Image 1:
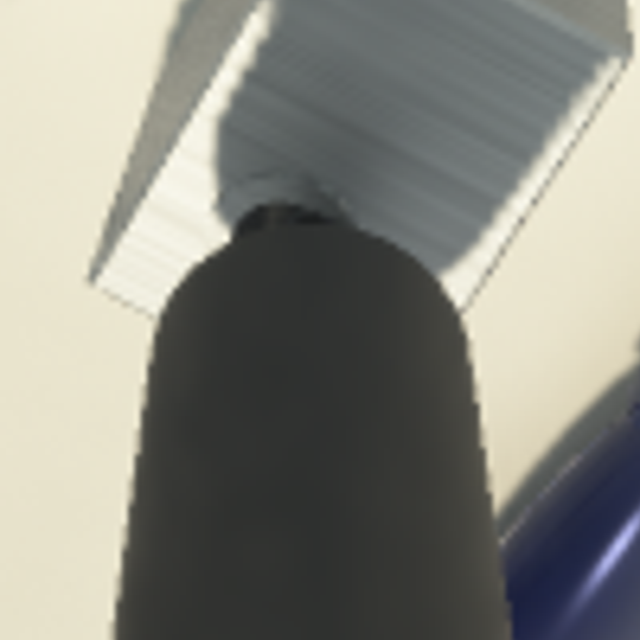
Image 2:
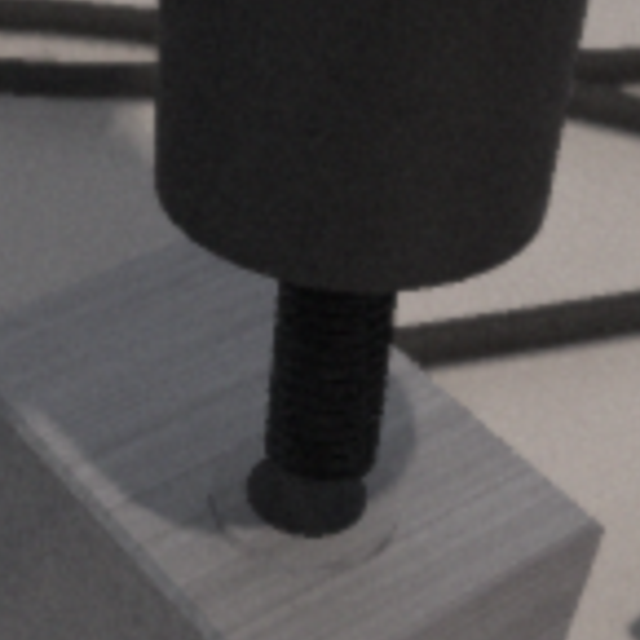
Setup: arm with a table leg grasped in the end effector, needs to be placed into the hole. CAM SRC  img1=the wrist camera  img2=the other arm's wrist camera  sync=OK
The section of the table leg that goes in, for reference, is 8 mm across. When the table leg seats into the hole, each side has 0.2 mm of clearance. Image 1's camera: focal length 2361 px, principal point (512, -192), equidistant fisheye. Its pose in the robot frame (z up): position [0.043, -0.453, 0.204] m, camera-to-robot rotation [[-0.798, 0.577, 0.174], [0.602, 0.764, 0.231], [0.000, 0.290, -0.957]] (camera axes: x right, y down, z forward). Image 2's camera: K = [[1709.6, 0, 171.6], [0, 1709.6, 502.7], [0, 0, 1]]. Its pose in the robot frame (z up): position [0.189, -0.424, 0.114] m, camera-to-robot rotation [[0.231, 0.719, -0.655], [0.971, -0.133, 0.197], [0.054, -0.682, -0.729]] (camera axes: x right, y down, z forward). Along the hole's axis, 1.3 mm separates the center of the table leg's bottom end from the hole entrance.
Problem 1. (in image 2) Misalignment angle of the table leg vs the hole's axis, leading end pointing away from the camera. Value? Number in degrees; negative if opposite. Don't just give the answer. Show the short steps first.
If it were straight, the table leg would be seen about 45° from end-on
It's seen about 51° from end-on
Its back end leans 51 - 45 = 6° away from the camera, so its leading end points towards the camera
So: -6

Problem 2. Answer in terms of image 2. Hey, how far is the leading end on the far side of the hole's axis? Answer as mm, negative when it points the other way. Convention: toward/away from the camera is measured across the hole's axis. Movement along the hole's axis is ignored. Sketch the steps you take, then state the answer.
Image 2: leading end at (320, 453), hole at (306, 492)
Image 1: leading end at (310, 253), hole at (280, 247)
Let g be the gap along the axis, d the offset away from image 2's camera, and s the offset to the right in image 2
s ≈ 0.5 mm
In image 2 it looks 2.8 mm out along the axis: 0.7 g + 0.72 d = 2.8
In image 1 it looks 2.5 mm across the axis (right is positive): 0.9 d + 0.43 s = 2.5
Solving: g = 1.4 mm, d = 2.5 mm
So: 2.5

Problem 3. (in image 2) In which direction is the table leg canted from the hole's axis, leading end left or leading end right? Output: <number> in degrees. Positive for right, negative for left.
3
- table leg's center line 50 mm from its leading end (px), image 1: (311, 568)
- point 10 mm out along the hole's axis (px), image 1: (269, 304)
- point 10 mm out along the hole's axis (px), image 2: (323, 385)
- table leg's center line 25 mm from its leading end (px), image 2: (355, 130)
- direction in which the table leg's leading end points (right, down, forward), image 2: [-0.03, 0.75, 0.66]
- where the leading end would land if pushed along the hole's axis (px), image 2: (317, 467)
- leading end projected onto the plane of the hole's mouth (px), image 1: (311, 246)
